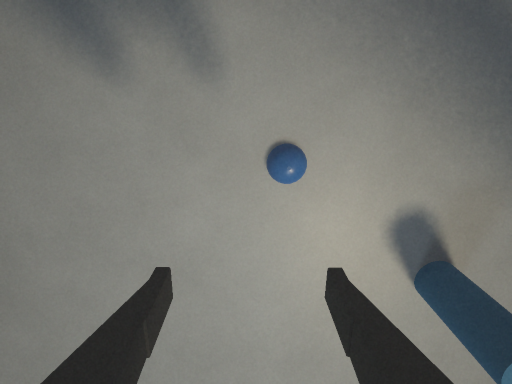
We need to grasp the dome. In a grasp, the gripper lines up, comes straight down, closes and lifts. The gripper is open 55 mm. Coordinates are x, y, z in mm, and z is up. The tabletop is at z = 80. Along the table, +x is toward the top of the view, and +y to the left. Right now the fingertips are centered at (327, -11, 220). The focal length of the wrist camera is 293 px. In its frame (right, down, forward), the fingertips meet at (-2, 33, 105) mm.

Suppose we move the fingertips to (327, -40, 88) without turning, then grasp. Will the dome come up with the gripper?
No.
